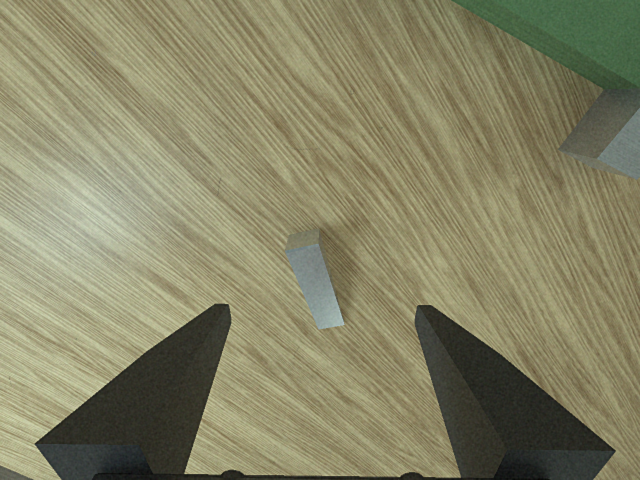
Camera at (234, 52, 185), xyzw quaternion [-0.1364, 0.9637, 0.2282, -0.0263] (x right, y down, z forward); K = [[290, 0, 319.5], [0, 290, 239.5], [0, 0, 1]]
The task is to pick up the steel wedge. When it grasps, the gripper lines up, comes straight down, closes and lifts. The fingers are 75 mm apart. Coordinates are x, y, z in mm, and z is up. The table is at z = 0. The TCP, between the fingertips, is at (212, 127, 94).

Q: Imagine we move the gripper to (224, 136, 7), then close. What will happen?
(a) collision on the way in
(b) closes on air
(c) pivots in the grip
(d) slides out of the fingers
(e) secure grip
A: e

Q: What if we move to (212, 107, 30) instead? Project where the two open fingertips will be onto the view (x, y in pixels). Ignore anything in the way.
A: (267, 211) and (398, 212)

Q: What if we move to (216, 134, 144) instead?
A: (158, 459) and (448, 463)
